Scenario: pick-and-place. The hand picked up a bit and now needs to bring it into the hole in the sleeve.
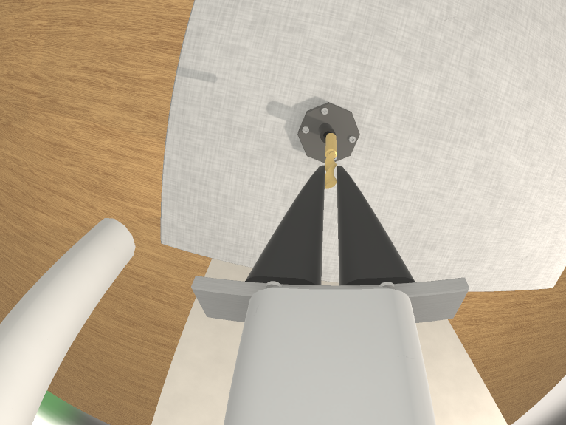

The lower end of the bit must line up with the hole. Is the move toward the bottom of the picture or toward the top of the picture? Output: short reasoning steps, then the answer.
Leading end at (331, 137), hole at (328, 135)
Gap along the axis ≈ 41.3 mm
Pushed straight in, it lands at (326, 127)
Its miss has a component of 8.1 px toward the top of the picture
Scale that way ≈ 1.1 px/mm
Offset = 8.1 / 1.1 = 7.4 mm
Final answer: Down
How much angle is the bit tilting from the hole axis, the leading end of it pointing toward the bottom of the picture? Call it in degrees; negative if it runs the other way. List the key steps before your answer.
Leading end at (331, 137)
50 mm back along its center line: (330, 170)
If it were straight, that would be at (339, 154)
The difference has a component of 16.0 px toward the bottom of the picture
At about 1.62 px/mm, that's 16.0 / 1.62 = 9.9 mm
Its back end leans asin(9.9 / 50) = 11° that way, so its leading end points toward the top of the picture
Final answer: -11
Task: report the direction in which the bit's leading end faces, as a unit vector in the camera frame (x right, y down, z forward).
[-0.01, -0.46, 0.89]
